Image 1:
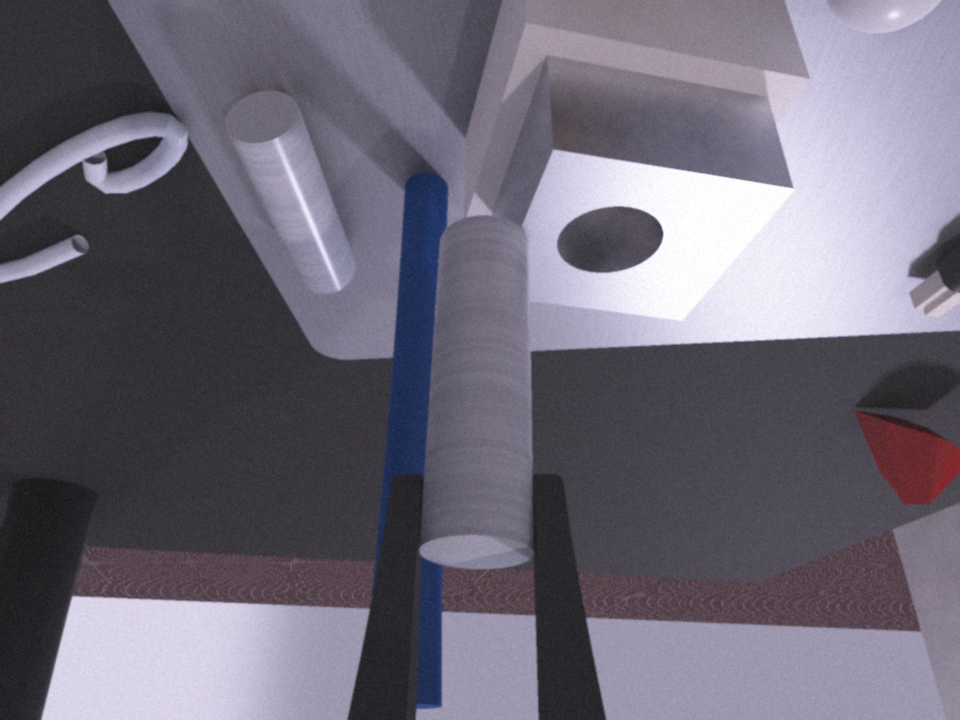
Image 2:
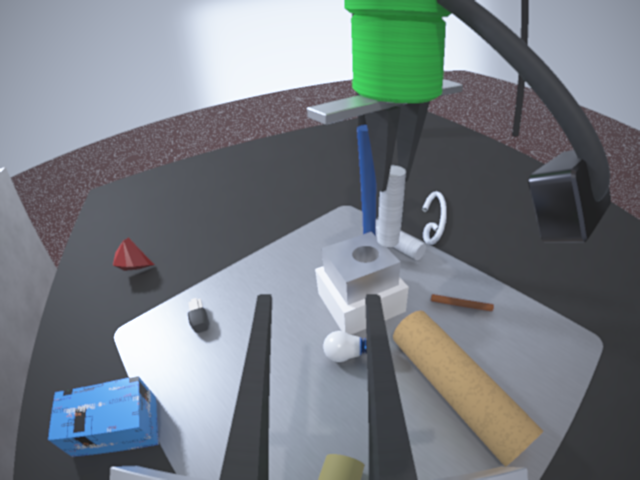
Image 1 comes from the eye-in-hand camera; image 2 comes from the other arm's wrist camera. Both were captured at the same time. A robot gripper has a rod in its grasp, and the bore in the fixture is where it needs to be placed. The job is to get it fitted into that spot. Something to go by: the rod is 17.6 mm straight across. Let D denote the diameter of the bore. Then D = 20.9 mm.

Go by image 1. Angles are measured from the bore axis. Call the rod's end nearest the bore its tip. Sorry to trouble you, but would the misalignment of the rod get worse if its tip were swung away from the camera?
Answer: Yes
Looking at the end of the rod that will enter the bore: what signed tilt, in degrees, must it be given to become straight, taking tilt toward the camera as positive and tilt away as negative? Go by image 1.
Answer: 2°
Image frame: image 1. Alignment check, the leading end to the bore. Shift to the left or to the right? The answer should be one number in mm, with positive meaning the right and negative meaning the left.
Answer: 24.6
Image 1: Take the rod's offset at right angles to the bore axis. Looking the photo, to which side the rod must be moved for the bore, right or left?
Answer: Right
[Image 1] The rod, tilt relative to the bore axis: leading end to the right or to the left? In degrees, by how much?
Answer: right, 1°
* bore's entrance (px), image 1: (609, 241)
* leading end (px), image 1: (484, 245)
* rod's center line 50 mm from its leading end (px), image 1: (478, 484)
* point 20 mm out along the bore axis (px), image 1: (619, 327)
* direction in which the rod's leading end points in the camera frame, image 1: [0.02, -0.85, 0.52]
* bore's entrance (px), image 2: (365, 254)
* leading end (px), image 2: (388, 240)
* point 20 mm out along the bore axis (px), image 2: (365, 232)
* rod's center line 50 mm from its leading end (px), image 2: (392, 184)
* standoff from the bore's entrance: 0.5 mm
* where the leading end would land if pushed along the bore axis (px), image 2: (388, 240)
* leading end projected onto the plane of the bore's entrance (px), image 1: (484, 243)
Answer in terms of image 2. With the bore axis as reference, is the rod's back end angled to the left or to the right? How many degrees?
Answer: right, 2°
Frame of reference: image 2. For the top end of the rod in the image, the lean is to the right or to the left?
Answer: right
